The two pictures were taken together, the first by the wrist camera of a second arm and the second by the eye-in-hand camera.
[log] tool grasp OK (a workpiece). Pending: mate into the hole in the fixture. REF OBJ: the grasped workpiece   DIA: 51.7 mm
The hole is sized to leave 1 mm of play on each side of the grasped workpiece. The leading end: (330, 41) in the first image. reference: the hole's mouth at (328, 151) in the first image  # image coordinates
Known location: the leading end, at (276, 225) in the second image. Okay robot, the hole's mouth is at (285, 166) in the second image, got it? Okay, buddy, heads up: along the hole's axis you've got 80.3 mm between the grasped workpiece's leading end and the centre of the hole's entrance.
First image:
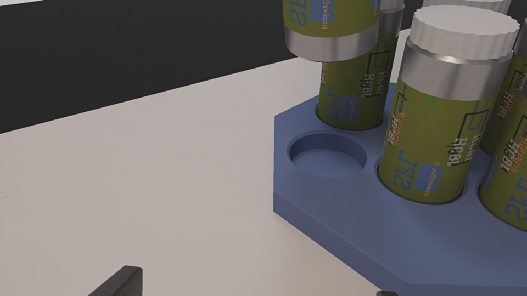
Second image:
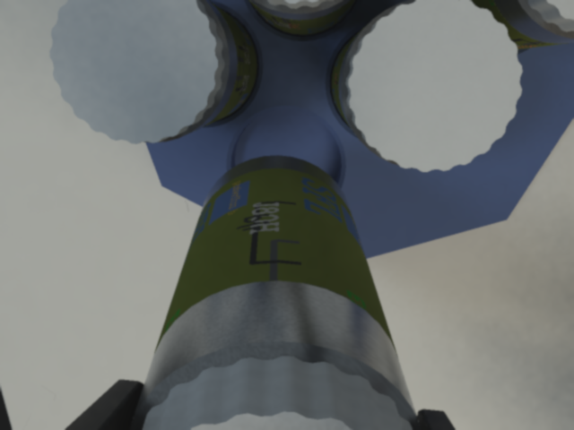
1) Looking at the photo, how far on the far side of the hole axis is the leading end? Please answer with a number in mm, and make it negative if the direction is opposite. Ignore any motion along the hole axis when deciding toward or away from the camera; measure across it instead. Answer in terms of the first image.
-4.9
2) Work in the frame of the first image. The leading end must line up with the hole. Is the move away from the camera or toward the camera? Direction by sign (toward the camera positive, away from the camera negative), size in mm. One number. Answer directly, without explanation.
-4.9
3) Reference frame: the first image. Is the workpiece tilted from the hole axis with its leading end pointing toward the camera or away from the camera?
away
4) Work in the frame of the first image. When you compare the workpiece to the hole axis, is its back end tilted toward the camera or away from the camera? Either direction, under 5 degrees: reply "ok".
toward
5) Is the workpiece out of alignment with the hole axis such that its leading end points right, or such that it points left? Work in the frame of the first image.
right
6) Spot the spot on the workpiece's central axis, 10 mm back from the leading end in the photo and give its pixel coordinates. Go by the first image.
(330, 25)
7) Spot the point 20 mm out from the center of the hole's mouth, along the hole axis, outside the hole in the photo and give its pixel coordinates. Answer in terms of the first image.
(330, 127)
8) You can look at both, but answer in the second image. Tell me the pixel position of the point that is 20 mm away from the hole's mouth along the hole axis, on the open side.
(283, 173)
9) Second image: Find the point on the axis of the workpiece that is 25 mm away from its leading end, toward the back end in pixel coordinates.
(276, 259)
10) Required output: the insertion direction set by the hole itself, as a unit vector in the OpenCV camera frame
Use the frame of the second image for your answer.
[0.04, -0.24, 0.97]
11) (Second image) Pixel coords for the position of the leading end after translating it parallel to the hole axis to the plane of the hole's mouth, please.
(286, 182)
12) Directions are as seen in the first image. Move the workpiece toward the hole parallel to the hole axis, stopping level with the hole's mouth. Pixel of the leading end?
(318, 154)
